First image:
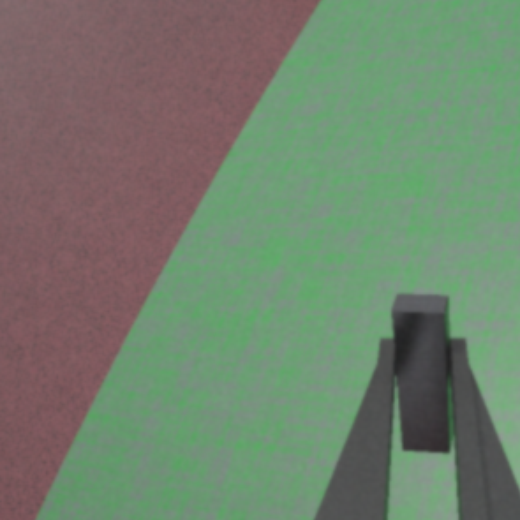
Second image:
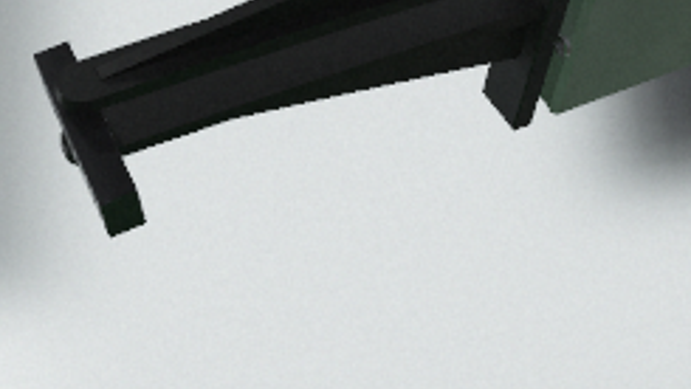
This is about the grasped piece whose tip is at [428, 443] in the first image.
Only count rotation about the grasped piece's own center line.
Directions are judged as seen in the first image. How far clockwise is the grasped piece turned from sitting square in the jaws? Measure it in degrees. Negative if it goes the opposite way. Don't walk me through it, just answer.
9
